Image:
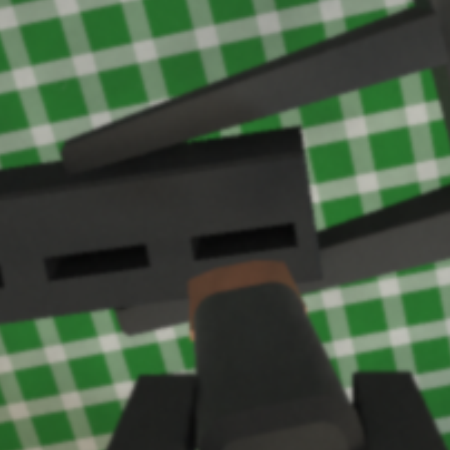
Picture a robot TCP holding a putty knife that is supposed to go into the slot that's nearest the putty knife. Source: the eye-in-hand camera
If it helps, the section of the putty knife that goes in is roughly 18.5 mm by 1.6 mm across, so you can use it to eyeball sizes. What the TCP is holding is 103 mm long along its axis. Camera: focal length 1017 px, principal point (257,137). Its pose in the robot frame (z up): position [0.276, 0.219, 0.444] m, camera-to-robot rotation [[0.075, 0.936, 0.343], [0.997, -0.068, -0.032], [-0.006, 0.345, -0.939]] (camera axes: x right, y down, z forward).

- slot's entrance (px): (244,241)
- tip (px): (234,266)
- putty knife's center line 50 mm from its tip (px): (251,332)
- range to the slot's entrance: 21.5 cm
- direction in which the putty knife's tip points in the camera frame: [-0.07, -0.07, 0.99]
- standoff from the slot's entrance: 12 mm
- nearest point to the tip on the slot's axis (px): (242,260)
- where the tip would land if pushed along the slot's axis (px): (237,247)

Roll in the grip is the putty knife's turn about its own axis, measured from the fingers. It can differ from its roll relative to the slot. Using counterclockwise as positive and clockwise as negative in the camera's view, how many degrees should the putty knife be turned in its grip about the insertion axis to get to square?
-10°

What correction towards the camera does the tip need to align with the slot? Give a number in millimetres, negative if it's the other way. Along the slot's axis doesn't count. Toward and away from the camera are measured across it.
+1

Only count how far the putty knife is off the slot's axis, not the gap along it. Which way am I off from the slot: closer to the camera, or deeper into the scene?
Deeper into the scene.

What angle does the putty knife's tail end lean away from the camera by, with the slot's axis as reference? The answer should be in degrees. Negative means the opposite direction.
-8

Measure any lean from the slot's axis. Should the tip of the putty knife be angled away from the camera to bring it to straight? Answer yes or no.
no

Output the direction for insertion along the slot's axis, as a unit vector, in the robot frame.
[0.15, 0.00, -0.99]

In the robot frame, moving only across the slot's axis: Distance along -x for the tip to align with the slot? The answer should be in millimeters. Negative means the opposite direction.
+1

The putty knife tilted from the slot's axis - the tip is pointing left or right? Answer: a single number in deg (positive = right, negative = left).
-4

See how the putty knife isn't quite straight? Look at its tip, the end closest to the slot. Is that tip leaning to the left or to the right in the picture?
Left

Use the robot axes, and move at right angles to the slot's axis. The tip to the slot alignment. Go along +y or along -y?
+y

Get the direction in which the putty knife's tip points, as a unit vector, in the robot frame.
[0.27, -0.10, -0.96]
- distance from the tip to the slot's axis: 2 mm
